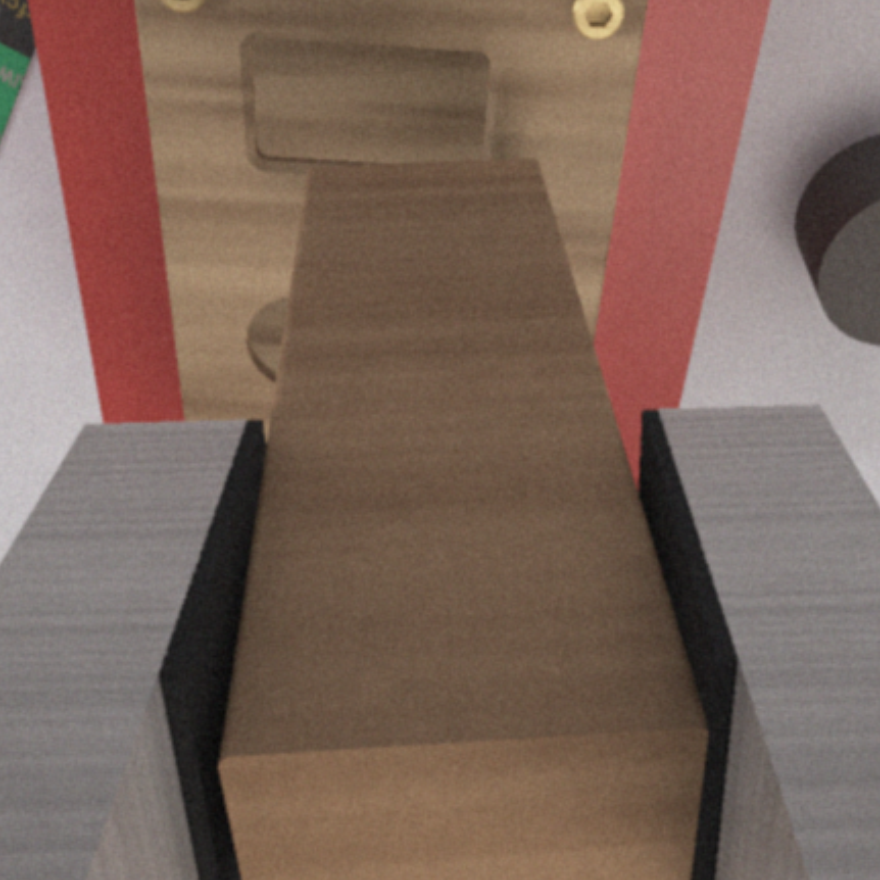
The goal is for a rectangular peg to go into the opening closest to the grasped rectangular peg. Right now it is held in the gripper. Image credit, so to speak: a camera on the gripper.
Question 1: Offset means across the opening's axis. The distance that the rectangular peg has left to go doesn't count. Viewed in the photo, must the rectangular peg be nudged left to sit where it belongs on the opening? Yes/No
Yes

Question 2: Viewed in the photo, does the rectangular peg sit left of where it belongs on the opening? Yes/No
No

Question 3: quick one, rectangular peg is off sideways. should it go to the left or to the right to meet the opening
to the left

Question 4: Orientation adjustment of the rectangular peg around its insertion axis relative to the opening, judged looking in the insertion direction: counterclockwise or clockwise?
clockwise

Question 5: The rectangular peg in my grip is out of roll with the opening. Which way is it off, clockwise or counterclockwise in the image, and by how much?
Counterclockwise, by 5°.

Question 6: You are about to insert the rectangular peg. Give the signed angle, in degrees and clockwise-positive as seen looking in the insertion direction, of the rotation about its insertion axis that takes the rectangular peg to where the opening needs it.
+5°

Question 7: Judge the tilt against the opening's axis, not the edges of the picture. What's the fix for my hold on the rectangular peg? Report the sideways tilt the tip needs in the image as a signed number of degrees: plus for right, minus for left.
2°

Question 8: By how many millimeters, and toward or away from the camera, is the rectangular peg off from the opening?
7.8 mm away from the camera.

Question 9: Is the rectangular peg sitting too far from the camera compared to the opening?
Yes

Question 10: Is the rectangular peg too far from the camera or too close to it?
Too far from the camera, by 7.8 mm.

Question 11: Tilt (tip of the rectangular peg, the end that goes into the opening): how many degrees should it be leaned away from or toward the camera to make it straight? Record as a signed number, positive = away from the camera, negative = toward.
-7°

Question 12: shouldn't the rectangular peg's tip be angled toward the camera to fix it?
yes

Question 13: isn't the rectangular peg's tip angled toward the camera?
no
